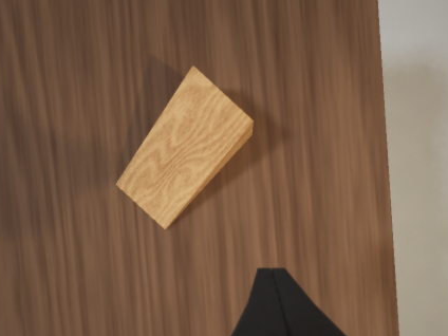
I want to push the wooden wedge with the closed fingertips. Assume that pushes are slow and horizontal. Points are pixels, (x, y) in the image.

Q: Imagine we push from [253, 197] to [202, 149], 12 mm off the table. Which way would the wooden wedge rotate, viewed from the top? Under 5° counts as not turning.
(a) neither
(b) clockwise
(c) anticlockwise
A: a
